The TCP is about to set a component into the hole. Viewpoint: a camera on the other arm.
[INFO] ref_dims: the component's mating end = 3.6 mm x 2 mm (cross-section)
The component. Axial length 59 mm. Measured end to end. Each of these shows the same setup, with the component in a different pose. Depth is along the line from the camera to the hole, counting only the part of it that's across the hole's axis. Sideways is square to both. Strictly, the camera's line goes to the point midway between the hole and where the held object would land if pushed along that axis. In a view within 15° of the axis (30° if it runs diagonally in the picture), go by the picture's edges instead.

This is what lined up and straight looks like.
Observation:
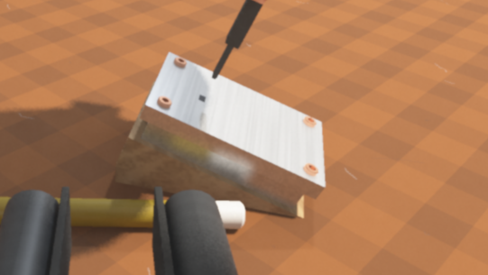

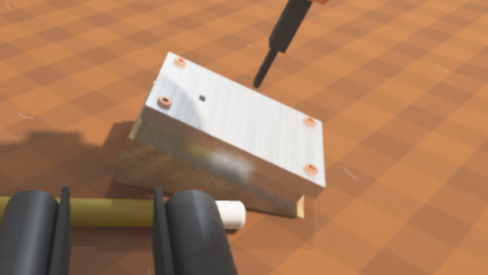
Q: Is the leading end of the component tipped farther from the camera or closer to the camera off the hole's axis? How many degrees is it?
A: farther, 1.7 degrees
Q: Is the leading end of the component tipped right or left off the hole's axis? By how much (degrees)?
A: right, 2.7 degrees
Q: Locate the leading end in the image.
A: (255, 85)

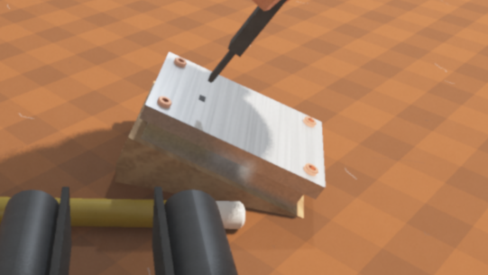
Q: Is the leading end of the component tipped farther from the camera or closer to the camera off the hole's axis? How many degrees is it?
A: farther, 0.7 degrees
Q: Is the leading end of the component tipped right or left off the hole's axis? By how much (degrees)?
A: left, 9.6 degrees
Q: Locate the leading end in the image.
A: (209, 80)

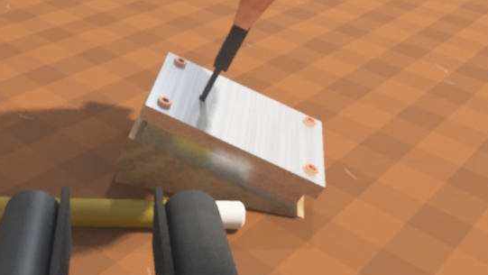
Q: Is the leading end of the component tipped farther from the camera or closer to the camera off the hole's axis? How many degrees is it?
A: farther, 0.7 degrees
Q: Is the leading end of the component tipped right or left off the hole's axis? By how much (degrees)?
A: 0.0 degrees
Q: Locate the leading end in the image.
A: (202, 97)

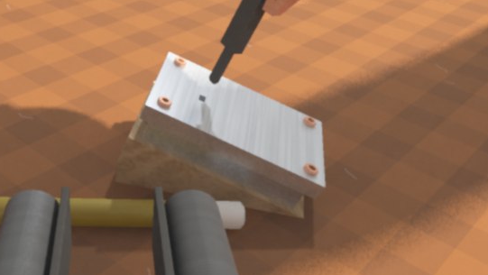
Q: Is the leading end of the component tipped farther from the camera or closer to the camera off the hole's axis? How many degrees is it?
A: 0.0 degrees
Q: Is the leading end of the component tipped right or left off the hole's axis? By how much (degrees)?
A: 0.0 degrees
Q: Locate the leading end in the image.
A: (212, 82)

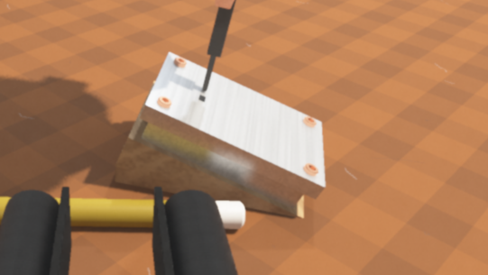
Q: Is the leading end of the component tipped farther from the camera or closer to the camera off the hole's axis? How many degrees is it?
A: closer, 4.3 degrees
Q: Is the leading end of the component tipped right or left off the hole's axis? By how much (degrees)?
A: right, 12.5 degrees
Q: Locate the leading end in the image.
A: (204, 89)

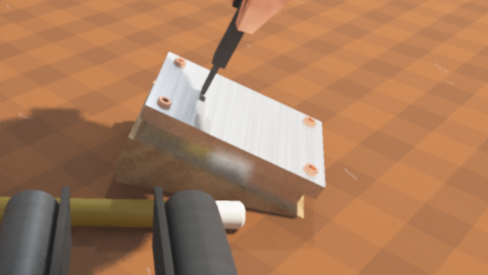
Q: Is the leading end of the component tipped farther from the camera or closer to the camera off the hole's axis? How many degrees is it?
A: farther, 5.6 degrees
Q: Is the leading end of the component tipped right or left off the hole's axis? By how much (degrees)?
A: 0.0 degrees
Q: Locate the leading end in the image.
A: (202, 92)
